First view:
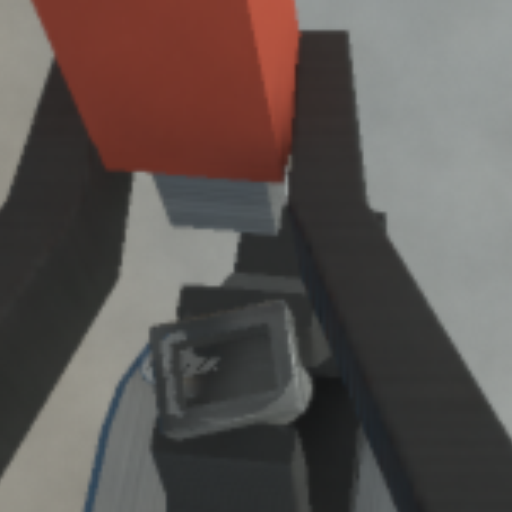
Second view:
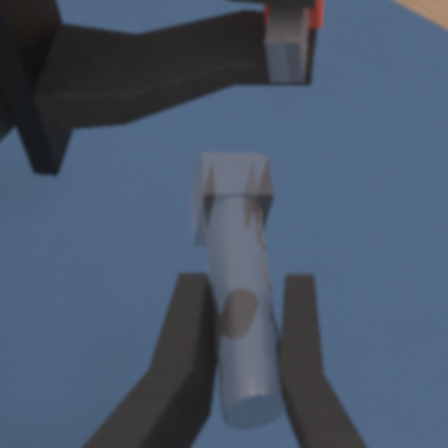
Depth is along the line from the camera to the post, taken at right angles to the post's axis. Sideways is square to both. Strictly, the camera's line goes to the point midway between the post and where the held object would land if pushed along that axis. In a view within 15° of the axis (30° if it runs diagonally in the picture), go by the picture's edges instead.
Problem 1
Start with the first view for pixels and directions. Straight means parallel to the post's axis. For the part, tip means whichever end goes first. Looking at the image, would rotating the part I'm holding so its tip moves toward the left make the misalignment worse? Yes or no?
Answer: Yes
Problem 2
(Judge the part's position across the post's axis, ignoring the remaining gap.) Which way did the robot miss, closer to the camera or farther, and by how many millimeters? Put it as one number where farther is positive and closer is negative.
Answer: -6.1 mm
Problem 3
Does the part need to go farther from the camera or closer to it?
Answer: Farther from the camera, by 6.1 mm.
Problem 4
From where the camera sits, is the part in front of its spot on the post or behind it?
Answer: in front
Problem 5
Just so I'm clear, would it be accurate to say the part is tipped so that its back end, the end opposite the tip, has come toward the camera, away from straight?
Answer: No
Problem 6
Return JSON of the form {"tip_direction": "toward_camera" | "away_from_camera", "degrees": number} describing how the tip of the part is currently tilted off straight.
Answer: {"tip_direction": "toward_camera", "degrees": 11}
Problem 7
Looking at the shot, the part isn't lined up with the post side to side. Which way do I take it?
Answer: Right
